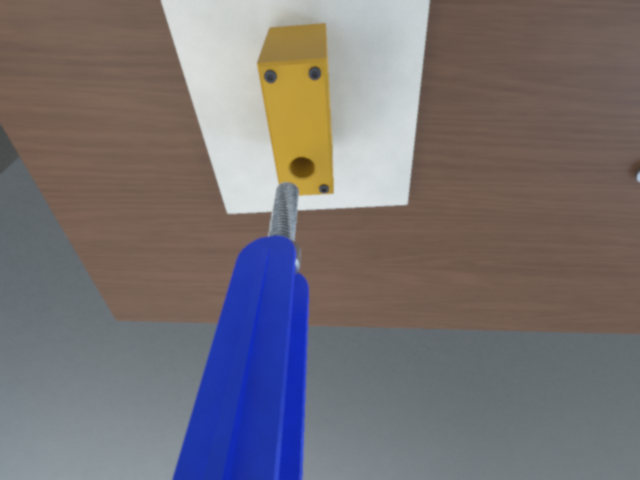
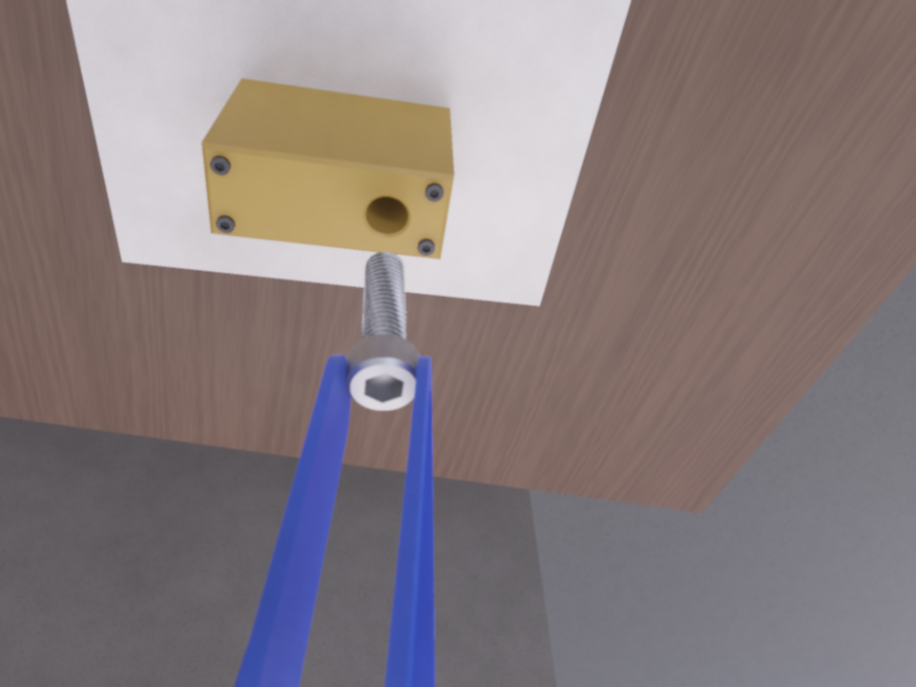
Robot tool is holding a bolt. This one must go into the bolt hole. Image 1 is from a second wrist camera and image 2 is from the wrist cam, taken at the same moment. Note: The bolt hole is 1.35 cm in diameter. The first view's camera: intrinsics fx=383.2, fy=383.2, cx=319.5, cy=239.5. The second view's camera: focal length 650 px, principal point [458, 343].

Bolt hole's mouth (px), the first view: [302, 168]
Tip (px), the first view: [287, 190]
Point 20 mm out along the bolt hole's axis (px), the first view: [300, 191]
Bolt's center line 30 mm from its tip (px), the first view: [281, 233]
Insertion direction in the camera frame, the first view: [0.01, -0.69, 0.72]
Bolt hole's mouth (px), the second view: [386, 217]
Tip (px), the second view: [384, 267]
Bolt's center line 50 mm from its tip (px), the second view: [383, 387]
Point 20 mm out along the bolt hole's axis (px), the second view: [383, 251]
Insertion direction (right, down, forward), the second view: [-0.03, -0.65, 0.76]
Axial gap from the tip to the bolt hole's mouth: 18.0 mm
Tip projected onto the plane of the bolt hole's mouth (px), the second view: [387, 235]
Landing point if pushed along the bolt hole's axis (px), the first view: [289, 170]
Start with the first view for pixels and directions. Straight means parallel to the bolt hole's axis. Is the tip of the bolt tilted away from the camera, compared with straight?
No
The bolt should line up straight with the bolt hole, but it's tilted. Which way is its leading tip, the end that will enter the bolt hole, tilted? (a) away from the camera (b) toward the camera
b
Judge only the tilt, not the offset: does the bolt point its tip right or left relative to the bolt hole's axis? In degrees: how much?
Right, 1°
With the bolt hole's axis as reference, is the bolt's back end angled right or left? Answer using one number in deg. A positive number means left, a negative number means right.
1
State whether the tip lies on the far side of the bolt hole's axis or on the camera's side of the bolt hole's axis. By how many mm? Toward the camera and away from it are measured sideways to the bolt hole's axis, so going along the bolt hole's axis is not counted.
Far side, 2.1 mm
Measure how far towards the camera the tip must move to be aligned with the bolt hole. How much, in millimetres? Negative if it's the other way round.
2.1
